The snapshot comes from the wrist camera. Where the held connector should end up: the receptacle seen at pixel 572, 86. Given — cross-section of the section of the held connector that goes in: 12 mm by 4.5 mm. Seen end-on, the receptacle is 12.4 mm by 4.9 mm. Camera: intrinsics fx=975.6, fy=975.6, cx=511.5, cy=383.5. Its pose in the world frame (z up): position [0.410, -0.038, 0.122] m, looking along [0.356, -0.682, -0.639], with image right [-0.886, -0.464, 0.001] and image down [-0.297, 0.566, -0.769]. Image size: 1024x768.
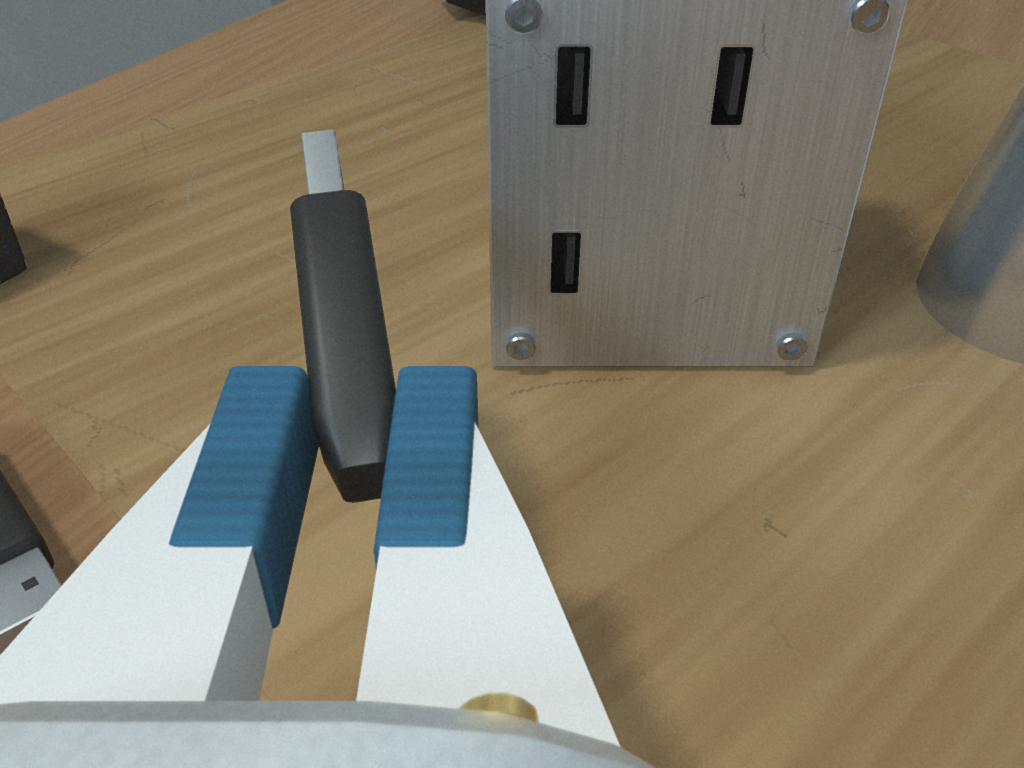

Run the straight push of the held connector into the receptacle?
Not yet. Tilt the held connector's back end 14° left and 17° towards the camera, pivoting on its tip. Shift the held connector 34.6 mm right and 7.7 mm towards the camera. Then slide it straight in.
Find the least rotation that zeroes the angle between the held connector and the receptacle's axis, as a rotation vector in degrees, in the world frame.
[16, 8, -12]
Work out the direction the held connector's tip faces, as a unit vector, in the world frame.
[0.61, -0.73, 0.31]
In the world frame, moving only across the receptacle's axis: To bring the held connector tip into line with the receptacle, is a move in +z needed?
Yes
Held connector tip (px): [323, 162]
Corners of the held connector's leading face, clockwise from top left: [300, 131], [334, 127], [344, 190], [313, 194]
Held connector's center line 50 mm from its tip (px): [366, 480]
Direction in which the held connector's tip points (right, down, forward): [-0.20, -0.83, 0.52]
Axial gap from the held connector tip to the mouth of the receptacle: 19.0 mm
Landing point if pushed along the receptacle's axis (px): [341, 105]
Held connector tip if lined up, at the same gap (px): [579, 143]
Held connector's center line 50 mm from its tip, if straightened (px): [248, 396]
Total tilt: 21°
